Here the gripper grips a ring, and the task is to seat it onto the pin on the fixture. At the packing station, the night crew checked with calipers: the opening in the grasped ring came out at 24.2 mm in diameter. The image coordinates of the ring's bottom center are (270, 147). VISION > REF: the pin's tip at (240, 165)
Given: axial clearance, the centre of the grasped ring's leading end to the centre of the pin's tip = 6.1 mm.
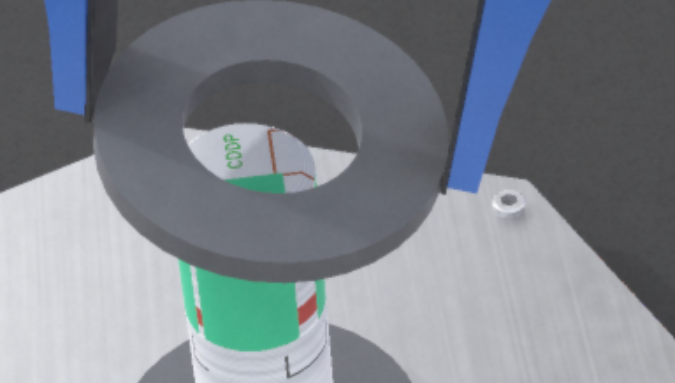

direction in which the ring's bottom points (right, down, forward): [-0.10, 0.65, 0.75]
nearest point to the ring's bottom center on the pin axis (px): (236, 133)
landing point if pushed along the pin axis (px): (273, 179)
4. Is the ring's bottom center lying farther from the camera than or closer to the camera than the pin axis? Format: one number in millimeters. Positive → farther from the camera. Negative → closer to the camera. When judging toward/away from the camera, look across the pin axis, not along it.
-3
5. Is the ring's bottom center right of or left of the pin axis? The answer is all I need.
right
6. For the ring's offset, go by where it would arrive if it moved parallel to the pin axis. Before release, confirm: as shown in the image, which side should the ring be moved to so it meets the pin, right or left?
Left
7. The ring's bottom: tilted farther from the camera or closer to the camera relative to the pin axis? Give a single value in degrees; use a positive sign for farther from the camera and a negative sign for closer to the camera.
6
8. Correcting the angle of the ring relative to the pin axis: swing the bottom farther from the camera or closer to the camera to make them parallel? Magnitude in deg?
closer, 6°
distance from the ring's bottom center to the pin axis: 5 mm
